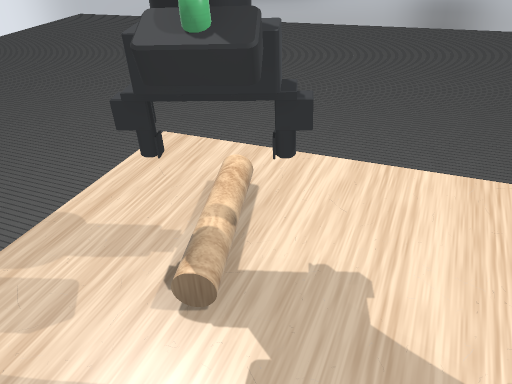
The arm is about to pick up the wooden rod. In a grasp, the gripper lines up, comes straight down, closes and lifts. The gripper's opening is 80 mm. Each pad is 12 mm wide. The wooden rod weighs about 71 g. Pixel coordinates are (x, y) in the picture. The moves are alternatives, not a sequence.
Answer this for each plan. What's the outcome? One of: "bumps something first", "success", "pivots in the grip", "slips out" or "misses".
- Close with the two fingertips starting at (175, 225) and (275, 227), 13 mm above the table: success
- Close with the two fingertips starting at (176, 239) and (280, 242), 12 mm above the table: success
